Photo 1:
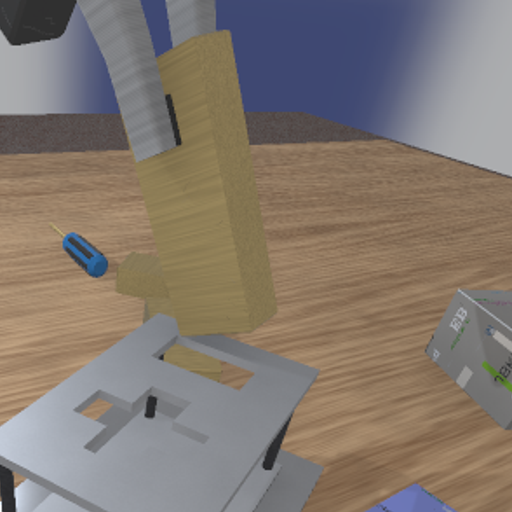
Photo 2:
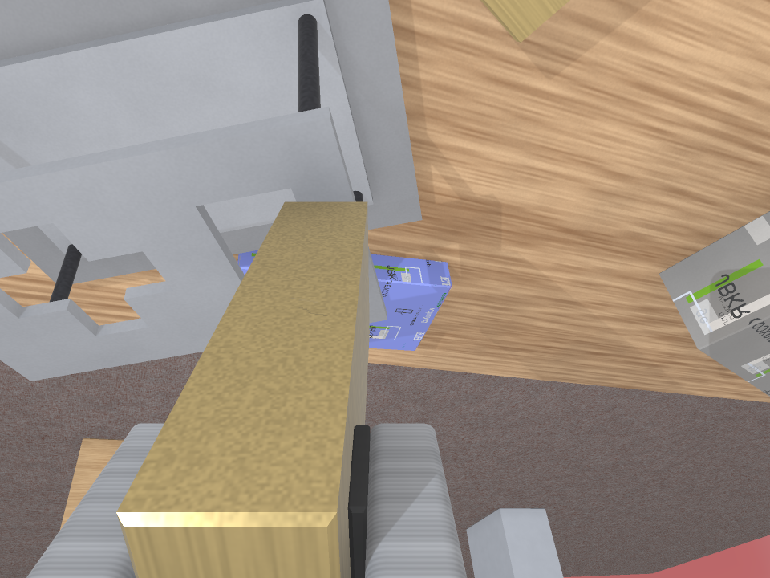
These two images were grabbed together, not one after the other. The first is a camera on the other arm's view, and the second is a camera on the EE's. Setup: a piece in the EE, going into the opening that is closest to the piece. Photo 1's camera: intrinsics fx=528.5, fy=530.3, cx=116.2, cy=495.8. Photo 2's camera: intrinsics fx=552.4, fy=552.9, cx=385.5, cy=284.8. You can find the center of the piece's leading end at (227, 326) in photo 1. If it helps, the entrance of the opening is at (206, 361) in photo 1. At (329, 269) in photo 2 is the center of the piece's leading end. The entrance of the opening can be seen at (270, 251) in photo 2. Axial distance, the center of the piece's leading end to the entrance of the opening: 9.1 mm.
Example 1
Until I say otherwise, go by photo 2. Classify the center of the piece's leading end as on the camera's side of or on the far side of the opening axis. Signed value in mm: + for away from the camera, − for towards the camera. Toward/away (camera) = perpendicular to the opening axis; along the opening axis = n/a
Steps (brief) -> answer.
Photo 2: tip at (329, 269), opening at (270, 251)
Photo 1: tip at (227, 326), opening at (206, 361)
Let g be the gap along the axis, d the offset away from photo 2's camera, and s the offset to the right in photo 2
s ≈ 14.6 mm
In photo 2 it looks 3.7 mm out along the axis: 0.75 g + 0.66 d - 0.05 s = 3.7
In photo 1 it looks 14.8 mm out along the axis: 0.87 g - 0.28 d + 0.4 s = 14.8
Solving: g = 9.1 mm, d = -3.7 mm
=> -3.7

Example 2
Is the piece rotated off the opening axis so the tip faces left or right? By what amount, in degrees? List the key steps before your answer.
Tip at (329, 269)
50 mm back along its center line: (301, 399)
If it were straight, that would be at (339, 476)
The difference has a component of 40.7 px left
At about 5.8 px/mm, that's 40.7 / 5.8 = 7.0 mm
Its rear end leans asin(7.0 / 50) = 8° that way, so its tip points right
=> Right, 8°

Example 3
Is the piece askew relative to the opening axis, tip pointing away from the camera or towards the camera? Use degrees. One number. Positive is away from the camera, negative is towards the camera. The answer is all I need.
25

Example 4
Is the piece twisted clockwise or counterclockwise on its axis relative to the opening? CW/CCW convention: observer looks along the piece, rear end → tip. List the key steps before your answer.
Across its tip, its midline runs from (294, 269) to (365, 269)
Matched to the opening, that would run from (295, 275) to (364, 264)
So it's rolled about 10° clockwise
=> Clockwise
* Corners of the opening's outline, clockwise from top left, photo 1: (150, 356), (177, 335), (261, 365), (239, 390)
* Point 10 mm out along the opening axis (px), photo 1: (211, 337)
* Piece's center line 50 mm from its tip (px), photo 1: (197, 189)
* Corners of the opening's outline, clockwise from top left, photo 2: (195, 206), (290, 188), (330, 288), (253, 302)
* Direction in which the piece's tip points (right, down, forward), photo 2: [0.00, -0.44, 0.90]
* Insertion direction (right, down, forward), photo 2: [-0.10, -0.79, 0.61]
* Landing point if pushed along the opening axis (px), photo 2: (328, 242)
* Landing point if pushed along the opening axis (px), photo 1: (222, 346)
